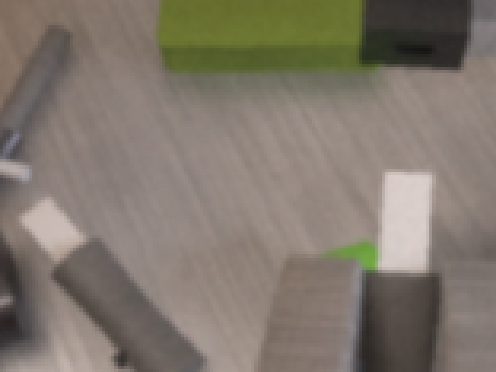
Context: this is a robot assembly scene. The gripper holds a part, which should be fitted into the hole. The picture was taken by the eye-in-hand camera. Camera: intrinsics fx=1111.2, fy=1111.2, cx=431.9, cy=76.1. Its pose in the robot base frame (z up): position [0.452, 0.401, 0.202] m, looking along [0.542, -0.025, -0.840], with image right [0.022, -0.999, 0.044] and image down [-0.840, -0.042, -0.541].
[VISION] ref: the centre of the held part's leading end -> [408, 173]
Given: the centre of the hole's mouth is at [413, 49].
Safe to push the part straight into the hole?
No. Tilt the part's tail end 17° to the near side, pivoting on its tip. Turn it 4° clockwise, as seen from its tail end. Then push it straight in.

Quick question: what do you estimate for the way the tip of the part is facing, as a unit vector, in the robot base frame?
[0.91, -0.02, 0.41]

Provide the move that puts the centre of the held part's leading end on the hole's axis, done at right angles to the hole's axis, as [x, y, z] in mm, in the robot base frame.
[0.0, 0.0, -0.1]

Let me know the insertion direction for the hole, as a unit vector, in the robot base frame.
[0.99, 0.00, 0.12]

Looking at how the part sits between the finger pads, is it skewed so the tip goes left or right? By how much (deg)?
Right, 1°

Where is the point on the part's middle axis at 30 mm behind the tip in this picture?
[397, 358]

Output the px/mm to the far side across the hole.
2.6

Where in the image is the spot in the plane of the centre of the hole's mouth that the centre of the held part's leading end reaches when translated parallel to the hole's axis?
[413, 49]
